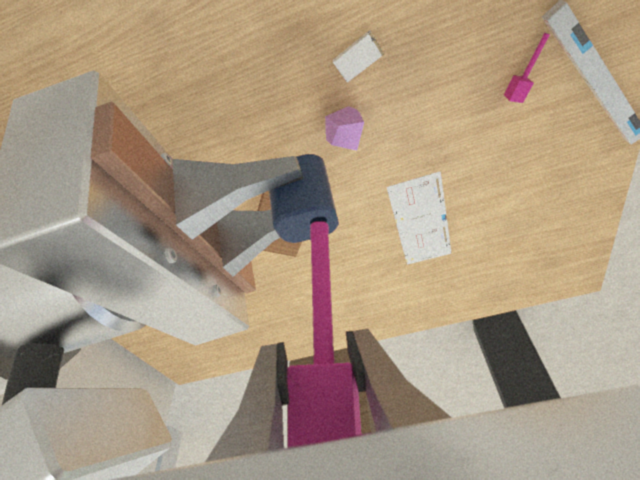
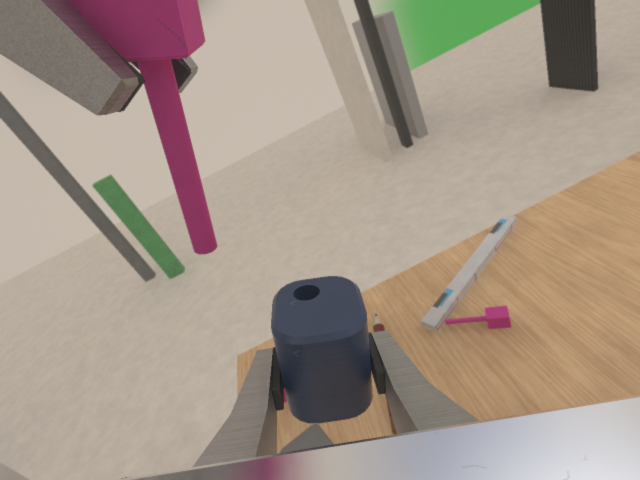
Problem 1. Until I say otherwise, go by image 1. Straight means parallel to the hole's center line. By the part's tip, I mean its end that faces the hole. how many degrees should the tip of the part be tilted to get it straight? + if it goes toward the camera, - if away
-4°
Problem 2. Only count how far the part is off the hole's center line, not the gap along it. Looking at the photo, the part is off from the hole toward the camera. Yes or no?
Yes
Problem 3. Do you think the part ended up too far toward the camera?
Yes
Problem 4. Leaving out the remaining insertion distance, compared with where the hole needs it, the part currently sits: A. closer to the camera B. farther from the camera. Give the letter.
A
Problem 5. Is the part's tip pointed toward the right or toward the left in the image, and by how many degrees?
Toward the right, 8°
